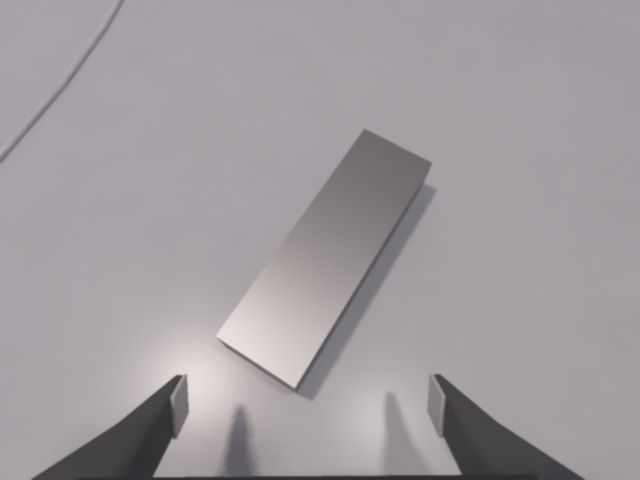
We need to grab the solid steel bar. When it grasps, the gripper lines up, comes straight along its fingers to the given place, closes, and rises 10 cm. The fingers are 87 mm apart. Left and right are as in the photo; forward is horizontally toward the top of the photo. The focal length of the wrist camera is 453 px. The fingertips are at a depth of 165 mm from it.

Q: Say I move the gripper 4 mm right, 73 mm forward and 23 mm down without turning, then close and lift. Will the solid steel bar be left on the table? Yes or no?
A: Yes
